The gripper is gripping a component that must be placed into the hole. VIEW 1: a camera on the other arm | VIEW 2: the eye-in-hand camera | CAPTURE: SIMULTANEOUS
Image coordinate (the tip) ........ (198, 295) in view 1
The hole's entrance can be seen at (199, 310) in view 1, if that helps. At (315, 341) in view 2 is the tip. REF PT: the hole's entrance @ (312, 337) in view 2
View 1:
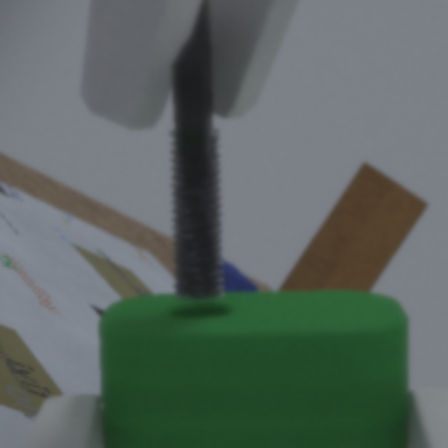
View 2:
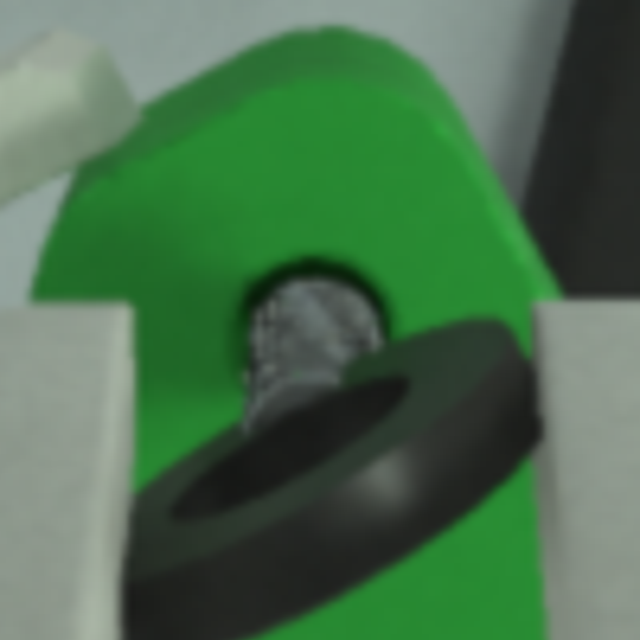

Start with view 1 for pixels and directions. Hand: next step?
It's lined up and straight, so push it straight in.
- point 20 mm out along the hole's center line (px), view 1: (194, 100)
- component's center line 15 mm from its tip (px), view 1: (195, 138)
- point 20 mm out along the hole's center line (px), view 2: (309, 472)
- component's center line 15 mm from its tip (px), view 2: (313, 440)
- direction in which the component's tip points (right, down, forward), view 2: [0.01, -0.05, 1.00]
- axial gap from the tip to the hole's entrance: 1 mm
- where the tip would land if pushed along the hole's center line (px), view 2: (315, 333)
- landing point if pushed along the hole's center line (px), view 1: (199, 309)
